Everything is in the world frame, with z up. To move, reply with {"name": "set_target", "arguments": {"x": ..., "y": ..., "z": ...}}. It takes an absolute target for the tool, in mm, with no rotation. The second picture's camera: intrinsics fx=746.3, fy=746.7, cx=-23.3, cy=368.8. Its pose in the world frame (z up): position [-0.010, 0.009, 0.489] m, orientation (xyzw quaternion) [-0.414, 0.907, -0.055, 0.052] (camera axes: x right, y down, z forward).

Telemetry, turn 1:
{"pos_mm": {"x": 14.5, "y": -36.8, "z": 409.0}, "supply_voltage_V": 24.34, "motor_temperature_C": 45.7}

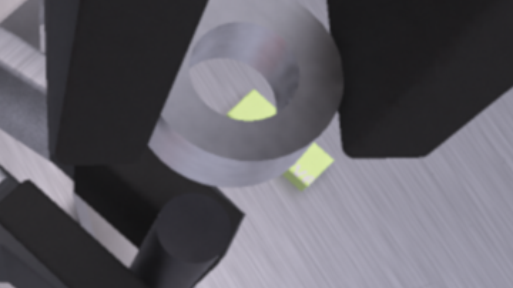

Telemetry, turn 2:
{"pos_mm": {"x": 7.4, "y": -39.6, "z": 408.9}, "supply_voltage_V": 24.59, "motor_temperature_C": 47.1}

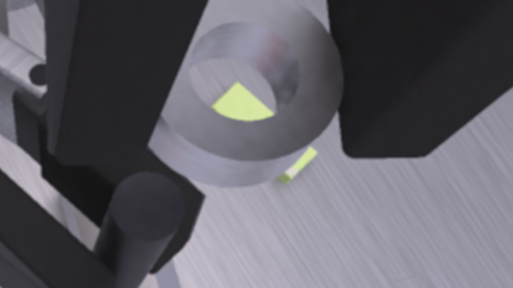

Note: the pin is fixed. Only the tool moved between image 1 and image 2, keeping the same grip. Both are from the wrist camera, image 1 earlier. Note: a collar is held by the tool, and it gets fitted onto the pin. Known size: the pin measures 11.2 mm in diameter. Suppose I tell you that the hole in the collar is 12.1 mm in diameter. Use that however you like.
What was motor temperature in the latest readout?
47.1 C

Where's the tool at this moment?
{"x": 7.4, "y": -39.6, "z": 408.9}

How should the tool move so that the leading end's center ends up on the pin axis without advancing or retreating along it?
{"name": "set_target", "arguments": {"x": 8.4, "y": -35.3, "z": 409.1}}

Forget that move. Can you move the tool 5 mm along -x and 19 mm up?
{"name": "set_target", "arguments": {"x": 2.4, "y": -39.6, "z": 427.9}}

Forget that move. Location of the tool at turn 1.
{"x": 14.5, "y": -36.8, "z": 409.0}
